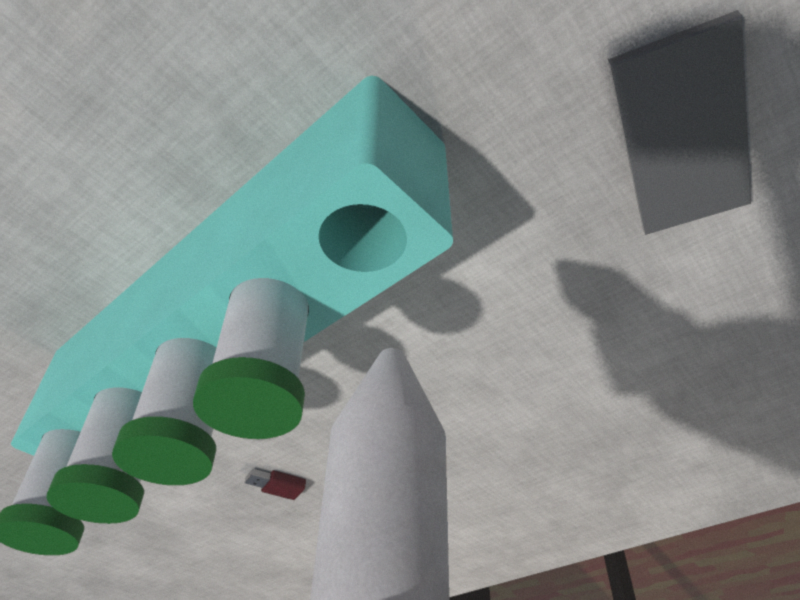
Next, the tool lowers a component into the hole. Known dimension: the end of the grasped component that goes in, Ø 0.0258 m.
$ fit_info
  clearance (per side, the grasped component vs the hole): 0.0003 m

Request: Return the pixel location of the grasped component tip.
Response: (392, 356)
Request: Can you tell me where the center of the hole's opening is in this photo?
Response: (362, 239)
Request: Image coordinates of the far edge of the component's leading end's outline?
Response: (391, 364)
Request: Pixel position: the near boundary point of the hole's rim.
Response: (363, 204)
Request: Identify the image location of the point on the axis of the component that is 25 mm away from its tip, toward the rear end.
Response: (387, 443)
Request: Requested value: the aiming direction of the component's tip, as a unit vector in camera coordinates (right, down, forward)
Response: [0.03, -0.72, 0.70]
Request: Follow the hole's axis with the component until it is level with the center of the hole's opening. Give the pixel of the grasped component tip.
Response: (394, 240)
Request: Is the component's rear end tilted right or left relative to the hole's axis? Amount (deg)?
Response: 2° left
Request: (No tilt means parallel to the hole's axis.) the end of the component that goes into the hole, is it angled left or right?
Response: right
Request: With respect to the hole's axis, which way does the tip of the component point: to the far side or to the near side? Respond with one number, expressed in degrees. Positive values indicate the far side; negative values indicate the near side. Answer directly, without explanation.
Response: 0
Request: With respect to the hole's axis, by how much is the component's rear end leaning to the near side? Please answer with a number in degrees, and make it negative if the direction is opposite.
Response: 0
